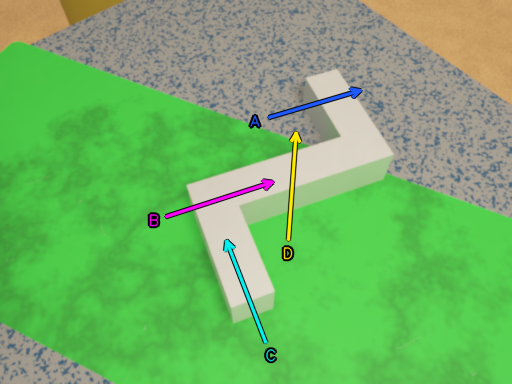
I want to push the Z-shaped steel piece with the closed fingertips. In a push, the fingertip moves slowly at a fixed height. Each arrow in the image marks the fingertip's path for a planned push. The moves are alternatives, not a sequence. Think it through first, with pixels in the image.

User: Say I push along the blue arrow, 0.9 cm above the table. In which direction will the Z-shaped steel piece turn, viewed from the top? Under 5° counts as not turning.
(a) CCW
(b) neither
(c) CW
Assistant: Center of mass: [290, 182]
Path: [269, 117] to [359, 90]
Looking along the push, its line passes 6.2 cm left of the center of mass.
Pushing on the left turns it clockwise.
Answer: c

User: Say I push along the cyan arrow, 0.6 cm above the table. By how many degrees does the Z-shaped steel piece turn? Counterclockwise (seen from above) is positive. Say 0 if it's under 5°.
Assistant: Center of mass: [290, 182]
Path: [265, 342] to [226, 241]
Looking along the push, its line passes 5.3 cm left of the center of mass.
Pushing on the left turns it clockwise.
Answer: -21
